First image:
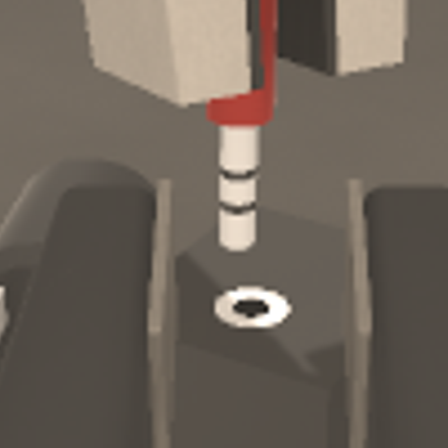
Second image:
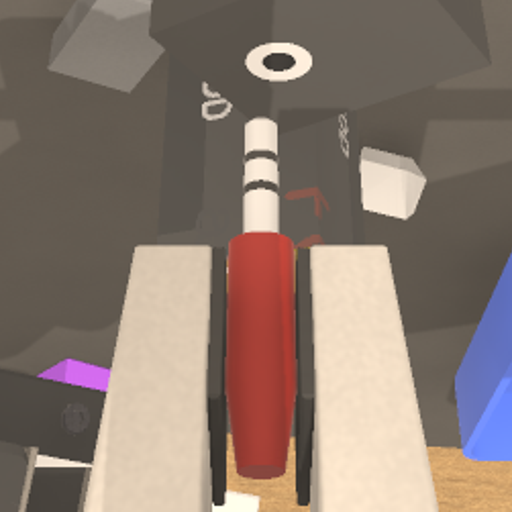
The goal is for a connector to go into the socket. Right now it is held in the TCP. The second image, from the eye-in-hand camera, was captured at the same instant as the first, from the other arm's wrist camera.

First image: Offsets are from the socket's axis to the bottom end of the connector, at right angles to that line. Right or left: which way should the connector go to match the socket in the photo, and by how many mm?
Right, 1.6 mm
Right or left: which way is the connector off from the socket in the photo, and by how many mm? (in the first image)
Left, 1.6 mm
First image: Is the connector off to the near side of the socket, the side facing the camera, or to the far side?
near
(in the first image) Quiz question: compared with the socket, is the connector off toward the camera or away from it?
Toward it
